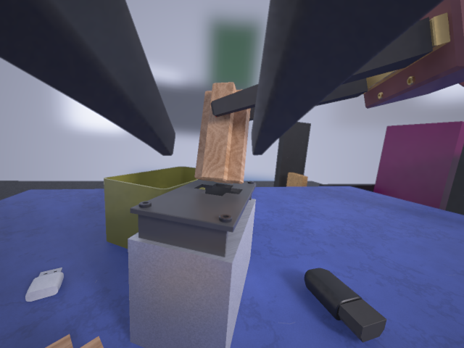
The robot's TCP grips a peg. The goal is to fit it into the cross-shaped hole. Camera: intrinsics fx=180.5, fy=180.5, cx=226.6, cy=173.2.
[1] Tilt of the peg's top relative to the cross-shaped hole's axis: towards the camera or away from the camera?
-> away

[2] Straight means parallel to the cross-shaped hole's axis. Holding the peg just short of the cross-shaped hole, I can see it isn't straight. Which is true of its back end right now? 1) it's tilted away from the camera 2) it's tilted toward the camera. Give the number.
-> 1

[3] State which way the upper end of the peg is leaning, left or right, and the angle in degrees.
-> Right, 3 degrees

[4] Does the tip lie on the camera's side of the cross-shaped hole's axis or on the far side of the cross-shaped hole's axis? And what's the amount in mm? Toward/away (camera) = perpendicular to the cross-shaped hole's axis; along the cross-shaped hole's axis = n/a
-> Unclear from this view: somewhere between 8.0 mm to the camera's side and 7.0 mm to the far side. I'd look again from closer, or from another side.

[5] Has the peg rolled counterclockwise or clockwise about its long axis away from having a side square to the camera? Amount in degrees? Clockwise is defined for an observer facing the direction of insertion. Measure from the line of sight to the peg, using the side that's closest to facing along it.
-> clockwise, 17°
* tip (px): (219, 181)
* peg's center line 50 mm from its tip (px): (225, 124)
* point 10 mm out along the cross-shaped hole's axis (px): (219, 177)
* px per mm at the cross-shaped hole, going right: 1.2
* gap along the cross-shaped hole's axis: 6.5 mm
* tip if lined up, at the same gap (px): (219, 181)
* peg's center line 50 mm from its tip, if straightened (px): (223, 120)
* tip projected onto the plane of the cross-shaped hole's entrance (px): (218, 188)
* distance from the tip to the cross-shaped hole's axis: 0.1 mm
